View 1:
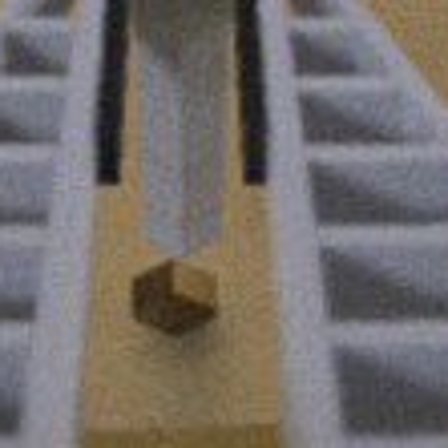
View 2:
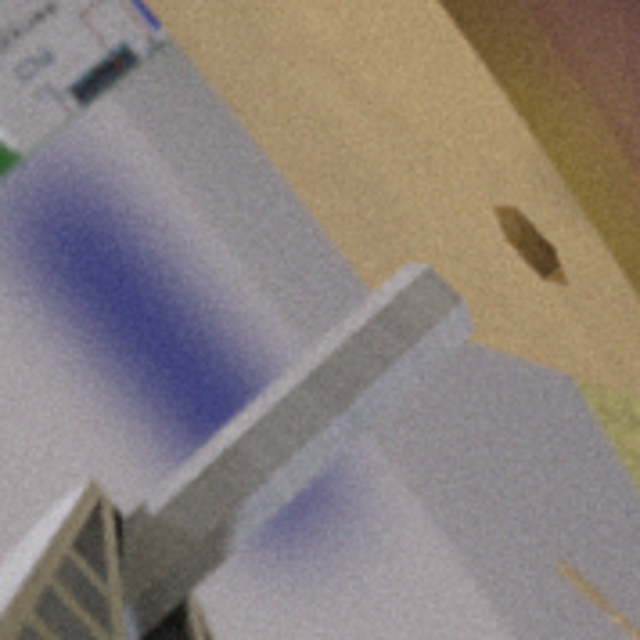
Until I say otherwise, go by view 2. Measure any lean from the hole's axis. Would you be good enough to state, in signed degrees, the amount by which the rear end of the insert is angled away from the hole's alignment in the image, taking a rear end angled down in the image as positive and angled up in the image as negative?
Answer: +2°
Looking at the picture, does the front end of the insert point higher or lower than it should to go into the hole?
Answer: higher
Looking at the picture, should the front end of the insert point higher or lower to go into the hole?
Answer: lower
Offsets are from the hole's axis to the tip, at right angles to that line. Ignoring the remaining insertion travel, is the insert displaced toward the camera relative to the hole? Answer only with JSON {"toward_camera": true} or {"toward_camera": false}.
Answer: {"toward_camera": false}
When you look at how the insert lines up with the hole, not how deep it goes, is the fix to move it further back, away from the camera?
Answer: No
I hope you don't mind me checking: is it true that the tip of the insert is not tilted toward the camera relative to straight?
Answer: Yes
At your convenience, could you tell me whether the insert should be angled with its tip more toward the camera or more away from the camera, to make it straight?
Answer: Toward
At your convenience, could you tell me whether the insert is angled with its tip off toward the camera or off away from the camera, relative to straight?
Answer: Away
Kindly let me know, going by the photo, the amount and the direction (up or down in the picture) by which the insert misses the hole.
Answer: Up, 1.7 mm
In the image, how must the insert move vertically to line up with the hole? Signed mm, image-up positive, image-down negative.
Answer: -1.7 mm
